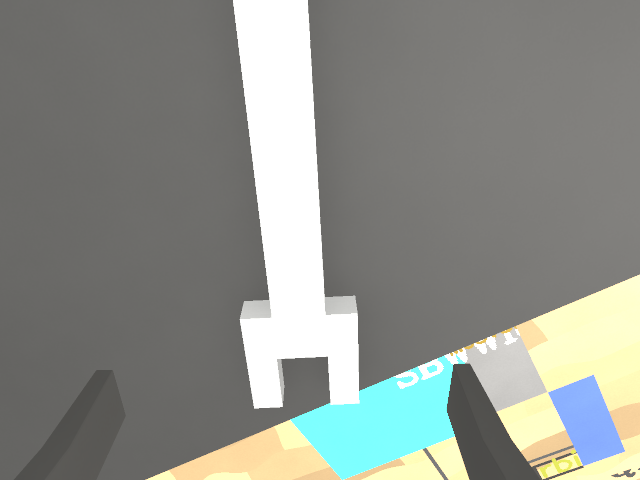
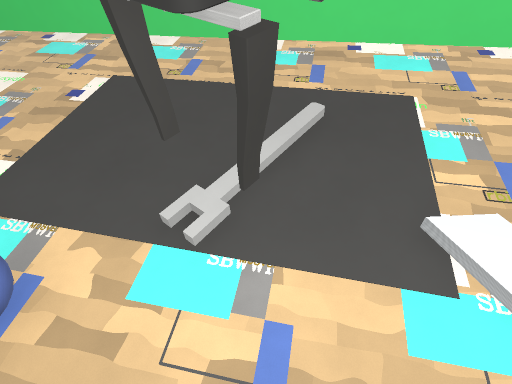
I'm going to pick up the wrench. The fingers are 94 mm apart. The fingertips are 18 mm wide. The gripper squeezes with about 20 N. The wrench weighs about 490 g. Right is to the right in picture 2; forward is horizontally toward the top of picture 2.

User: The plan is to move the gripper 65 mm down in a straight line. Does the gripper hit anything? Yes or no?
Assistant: Yes
